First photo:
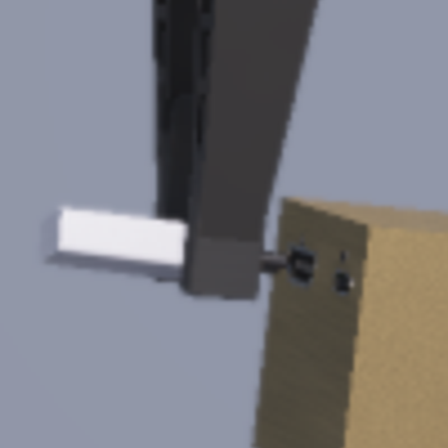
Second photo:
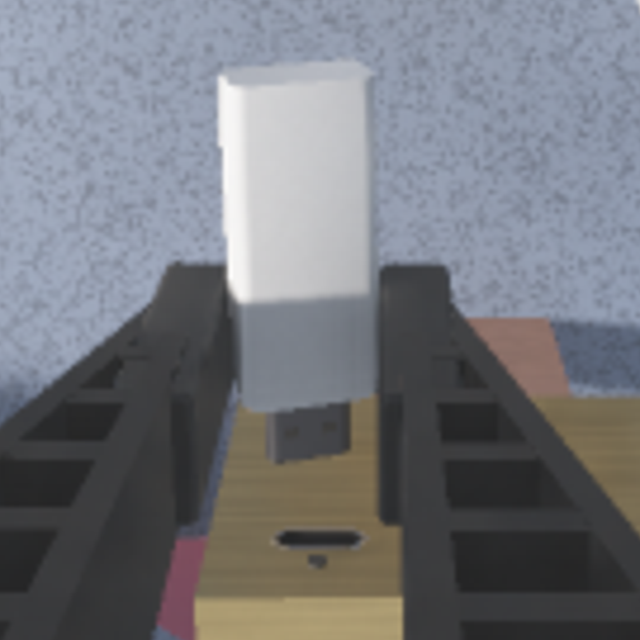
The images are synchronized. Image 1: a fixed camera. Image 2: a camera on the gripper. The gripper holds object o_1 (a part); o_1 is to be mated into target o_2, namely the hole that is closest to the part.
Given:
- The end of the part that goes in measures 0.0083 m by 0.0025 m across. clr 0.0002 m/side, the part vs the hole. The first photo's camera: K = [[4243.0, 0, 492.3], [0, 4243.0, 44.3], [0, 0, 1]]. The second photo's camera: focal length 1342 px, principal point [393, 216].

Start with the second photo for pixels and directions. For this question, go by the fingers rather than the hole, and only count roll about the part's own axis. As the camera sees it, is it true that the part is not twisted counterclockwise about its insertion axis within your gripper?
No
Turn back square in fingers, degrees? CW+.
+16°
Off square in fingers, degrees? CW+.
-16°
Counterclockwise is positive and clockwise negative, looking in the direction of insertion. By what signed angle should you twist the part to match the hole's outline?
-16°
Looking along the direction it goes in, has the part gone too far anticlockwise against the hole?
Yes
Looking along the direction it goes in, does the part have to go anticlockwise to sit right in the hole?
No
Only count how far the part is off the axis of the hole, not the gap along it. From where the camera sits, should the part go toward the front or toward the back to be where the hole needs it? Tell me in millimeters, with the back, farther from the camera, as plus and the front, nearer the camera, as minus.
+2.0 mm
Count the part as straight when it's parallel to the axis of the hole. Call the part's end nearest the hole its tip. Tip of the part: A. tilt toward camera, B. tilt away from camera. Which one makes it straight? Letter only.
A
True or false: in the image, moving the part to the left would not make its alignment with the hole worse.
False
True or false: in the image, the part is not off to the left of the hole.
False
